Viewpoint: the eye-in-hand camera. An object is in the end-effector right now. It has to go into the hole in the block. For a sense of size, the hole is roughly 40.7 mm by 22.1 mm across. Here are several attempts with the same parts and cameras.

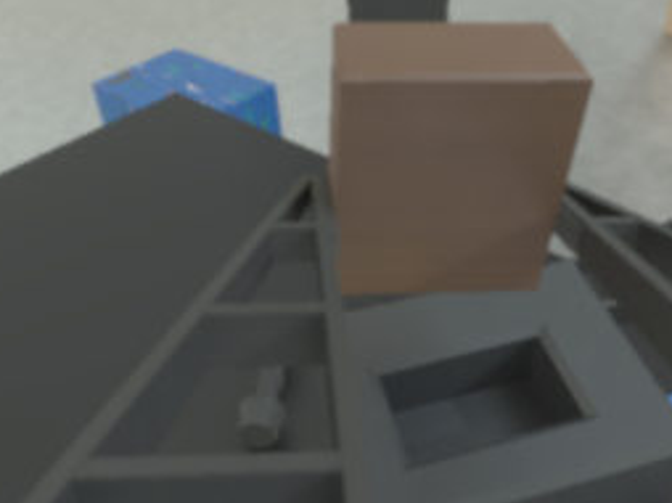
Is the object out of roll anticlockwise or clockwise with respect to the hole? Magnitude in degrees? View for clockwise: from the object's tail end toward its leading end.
clockwise, 11°
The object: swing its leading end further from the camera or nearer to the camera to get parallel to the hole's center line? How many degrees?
further, 7°
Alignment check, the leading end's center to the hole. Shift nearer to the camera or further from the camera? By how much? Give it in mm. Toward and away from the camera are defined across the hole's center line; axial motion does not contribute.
nearer, 6.9 mm
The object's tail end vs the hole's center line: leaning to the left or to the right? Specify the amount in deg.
right, 3°
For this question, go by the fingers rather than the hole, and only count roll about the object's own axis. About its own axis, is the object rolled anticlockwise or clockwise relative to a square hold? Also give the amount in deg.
0°

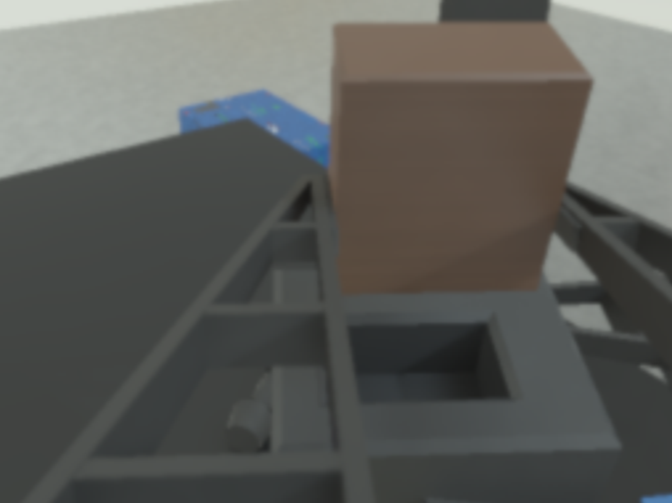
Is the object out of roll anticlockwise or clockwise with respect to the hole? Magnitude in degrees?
0°
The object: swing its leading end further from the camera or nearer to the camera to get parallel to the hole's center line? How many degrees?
0°
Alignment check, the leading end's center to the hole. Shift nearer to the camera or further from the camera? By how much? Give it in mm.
0.0 mm
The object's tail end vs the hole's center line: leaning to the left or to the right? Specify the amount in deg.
0°
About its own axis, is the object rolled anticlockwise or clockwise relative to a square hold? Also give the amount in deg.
0°

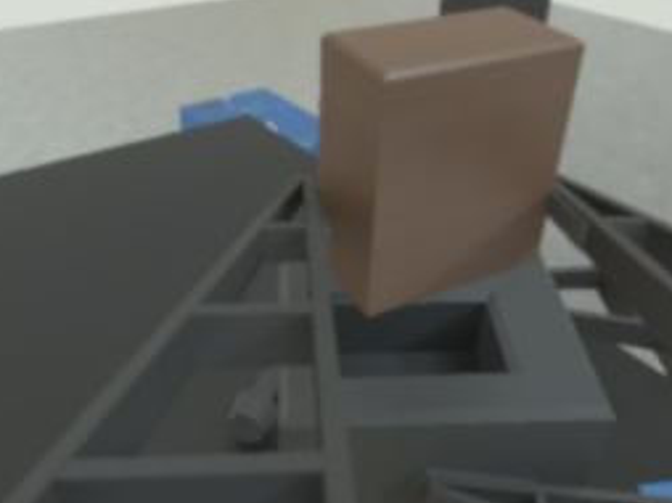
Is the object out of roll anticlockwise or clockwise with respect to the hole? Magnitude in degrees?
anticlockwise, 24°
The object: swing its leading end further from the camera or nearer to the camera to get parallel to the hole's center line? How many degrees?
further, 5°
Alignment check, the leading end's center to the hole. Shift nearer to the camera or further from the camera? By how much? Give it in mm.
further, 8.1 mm
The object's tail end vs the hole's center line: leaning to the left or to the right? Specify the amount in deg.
left, 1°
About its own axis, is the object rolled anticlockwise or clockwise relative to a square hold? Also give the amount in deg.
anticlockwise, 24°

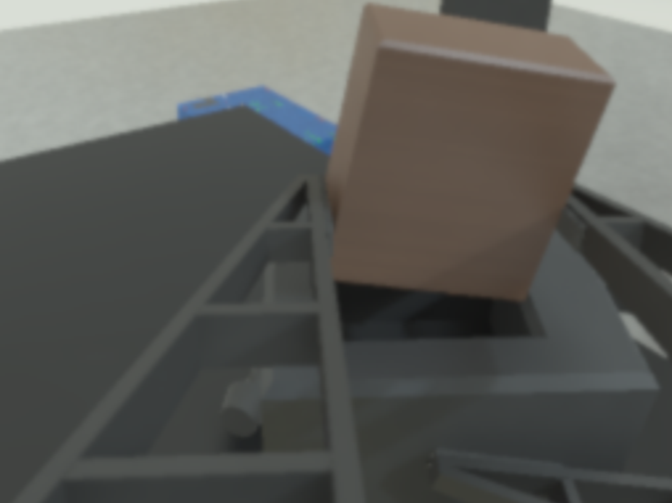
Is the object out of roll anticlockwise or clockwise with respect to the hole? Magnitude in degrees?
0°
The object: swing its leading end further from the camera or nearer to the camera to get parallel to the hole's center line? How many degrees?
further, 7°
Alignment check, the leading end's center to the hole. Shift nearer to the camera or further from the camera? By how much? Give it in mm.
nearer, 2.3 mm
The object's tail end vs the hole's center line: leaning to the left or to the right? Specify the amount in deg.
right, 8°
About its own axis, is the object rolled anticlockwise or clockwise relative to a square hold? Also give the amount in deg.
0°

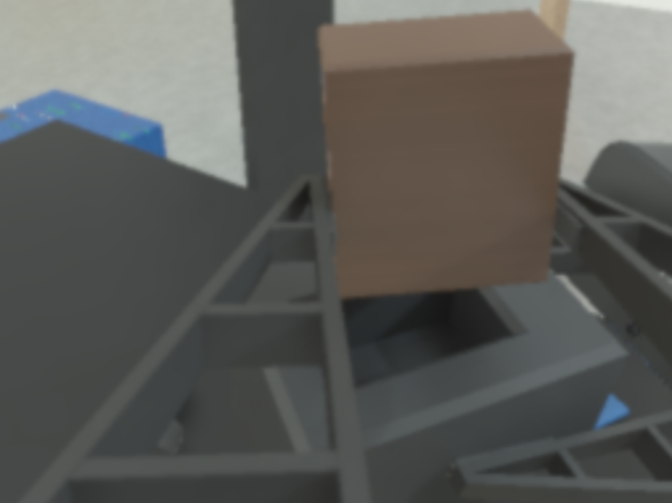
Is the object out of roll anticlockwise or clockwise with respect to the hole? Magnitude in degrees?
clockwise, 19°
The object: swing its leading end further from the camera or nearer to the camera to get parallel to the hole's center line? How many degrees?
further, 5°
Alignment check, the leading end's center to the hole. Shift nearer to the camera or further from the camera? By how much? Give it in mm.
nearer, 3.1 mm
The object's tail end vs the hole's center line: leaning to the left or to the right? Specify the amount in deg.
left, 7°
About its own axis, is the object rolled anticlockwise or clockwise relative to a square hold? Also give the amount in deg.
0°

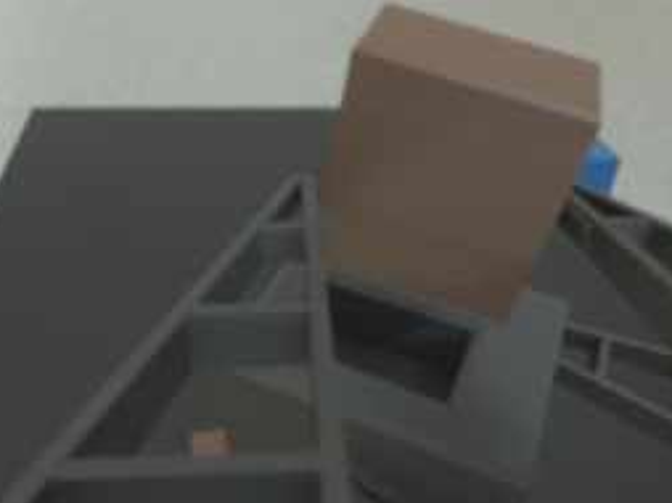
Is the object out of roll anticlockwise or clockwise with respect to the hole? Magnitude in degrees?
anticlockwise, 6°
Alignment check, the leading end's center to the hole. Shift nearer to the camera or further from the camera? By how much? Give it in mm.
further, 5.8 mm
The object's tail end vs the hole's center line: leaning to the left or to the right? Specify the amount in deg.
right, 9°
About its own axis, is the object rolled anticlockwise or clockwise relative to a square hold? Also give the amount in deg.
clockwise, 21°

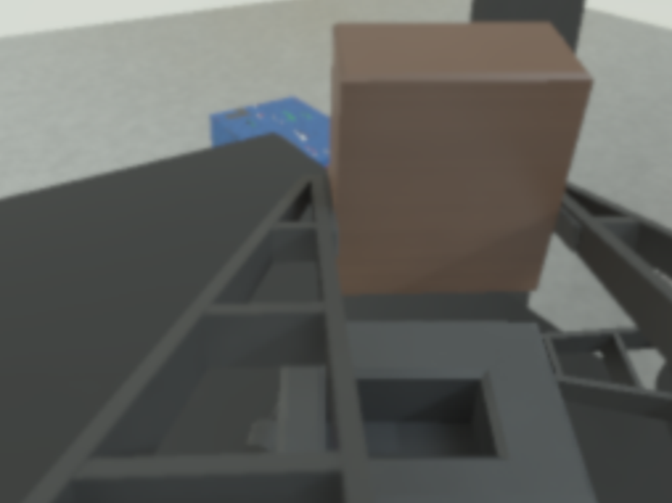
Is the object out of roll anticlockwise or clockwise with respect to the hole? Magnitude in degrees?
anticlockwise, 3°
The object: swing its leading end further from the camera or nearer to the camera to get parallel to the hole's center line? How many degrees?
0°
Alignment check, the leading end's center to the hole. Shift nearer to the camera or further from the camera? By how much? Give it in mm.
further, 0.1 mm
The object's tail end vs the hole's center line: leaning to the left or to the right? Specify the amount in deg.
right, 1°
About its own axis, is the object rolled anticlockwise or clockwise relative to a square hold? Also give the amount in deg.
0°

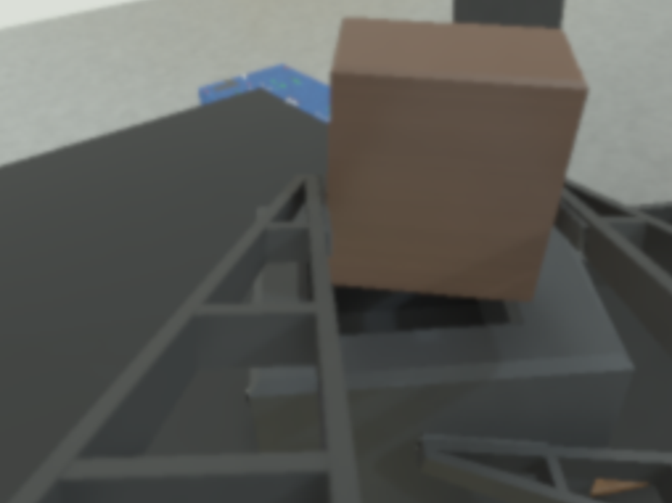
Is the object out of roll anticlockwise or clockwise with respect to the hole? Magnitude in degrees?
clockwise, 9°
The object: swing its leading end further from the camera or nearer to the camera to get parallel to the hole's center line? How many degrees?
further, 2°
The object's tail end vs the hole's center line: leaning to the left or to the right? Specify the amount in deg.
right, 4°
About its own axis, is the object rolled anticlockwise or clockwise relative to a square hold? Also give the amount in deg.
clockwise, 9°
